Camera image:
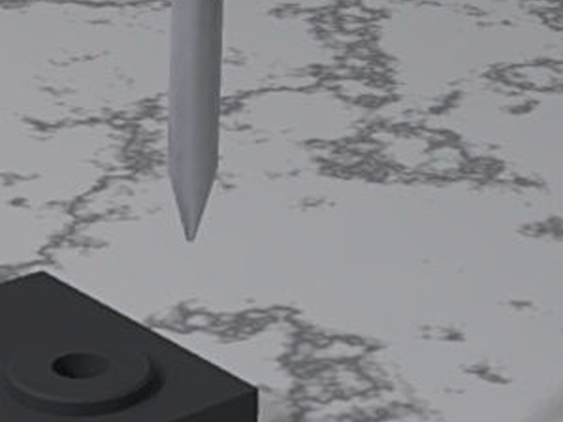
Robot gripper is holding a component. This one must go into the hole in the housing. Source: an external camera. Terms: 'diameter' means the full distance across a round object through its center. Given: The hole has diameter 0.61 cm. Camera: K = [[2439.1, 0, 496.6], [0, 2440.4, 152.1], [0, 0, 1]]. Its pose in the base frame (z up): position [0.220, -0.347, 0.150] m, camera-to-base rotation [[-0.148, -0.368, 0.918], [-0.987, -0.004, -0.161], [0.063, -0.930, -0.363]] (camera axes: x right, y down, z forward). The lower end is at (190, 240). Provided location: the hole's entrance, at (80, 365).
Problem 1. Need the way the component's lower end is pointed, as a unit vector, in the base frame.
[-0.09, 0.01, -1.00]
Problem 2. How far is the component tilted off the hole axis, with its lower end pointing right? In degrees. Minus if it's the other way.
-1
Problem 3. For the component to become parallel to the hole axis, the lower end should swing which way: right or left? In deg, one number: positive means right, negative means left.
1
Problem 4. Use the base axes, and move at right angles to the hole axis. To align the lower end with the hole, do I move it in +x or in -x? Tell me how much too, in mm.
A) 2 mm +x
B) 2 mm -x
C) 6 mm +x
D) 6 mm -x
A
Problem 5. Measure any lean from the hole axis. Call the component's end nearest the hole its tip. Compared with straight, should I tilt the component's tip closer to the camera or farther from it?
Farther from the camera.
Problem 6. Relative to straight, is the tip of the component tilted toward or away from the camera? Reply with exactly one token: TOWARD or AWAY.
TOWARD
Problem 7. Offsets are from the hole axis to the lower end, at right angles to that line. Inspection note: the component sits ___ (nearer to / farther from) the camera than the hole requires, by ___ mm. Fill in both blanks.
Nearer to, 2 mm
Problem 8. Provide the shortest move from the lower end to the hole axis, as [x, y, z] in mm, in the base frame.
[2.3, 11.1, 0.0]
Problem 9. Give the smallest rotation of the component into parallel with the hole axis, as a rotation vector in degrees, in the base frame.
[-1, -5, 0]
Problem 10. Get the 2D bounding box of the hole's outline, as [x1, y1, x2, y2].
[51, 353, 109, 378]
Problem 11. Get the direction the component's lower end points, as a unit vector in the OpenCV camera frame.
[-0.06, 0.96, 0.28]
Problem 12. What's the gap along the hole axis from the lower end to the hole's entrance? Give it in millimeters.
15 mm
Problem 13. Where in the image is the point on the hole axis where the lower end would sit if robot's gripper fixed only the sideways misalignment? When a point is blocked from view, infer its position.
(80, 231)
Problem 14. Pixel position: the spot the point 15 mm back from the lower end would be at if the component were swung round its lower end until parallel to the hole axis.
(192, 104)
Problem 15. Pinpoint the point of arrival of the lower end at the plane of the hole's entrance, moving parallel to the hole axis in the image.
(187, 374)
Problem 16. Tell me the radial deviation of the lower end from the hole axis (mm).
11
